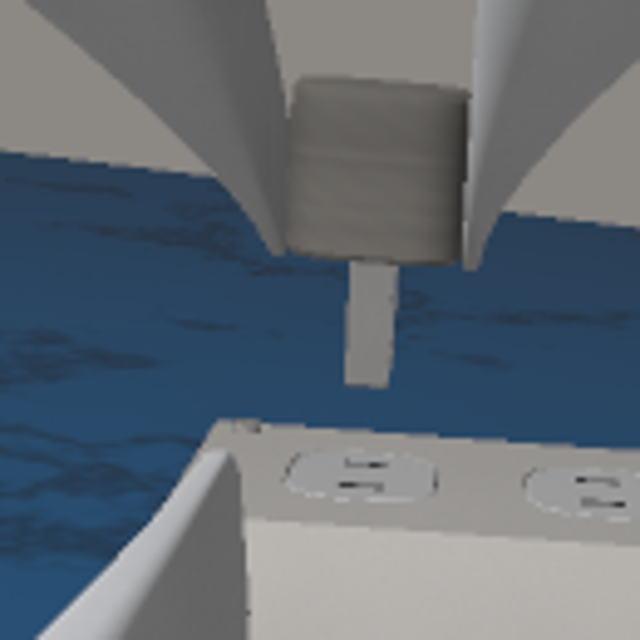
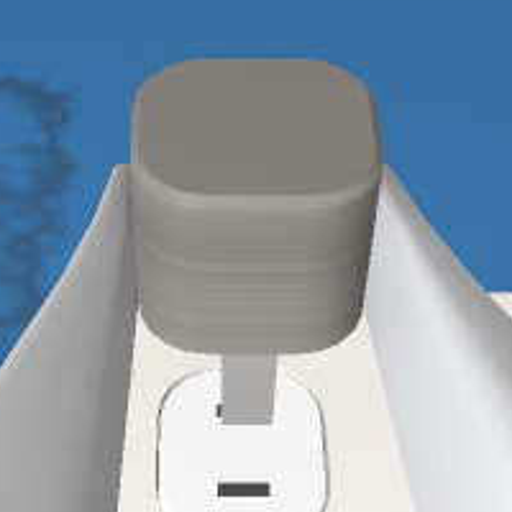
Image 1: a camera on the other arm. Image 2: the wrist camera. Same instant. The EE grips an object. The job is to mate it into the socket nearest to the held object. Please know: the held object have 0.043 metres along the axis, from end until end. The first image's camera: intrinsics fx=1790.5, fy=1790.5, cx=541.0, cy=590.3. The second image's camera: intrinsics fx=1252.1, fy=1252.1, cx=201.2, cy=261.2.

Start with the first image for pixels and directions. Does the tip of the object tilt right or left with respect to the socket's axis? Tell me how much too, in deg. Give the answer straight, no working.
0 degrees

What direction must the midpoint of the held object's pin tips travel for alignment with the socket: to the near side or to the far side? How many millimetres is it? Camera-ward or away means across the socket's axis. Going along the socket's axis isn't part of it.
Near side, 0.1 mm

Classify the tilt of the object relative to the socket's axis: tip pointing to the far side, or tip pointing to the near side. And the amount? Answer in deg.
0 degrees

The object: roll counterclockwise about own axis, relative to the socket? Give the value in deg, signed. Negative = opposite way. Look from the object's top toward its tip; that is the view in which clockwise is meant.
0
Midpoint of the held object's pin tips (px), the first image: (368, 377)
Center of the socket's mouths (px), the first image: (363, 474)
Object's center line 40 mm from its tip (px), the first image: (383, 102)
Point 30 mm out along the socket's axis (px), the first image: (373, 278)
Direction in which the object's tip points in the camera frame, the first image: [-0.08, 0.95, 0.31]
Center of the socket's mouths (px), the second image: (242, 449)
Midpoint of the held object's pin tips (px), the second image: (245, 380)
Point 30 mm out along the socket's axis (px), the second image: (248, 303)
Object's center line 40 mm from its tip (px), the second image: (255, 141)
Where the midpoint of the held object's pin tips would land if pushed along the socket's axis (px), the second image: (242, 448)
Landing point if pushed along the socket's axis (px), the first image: (363, 474)
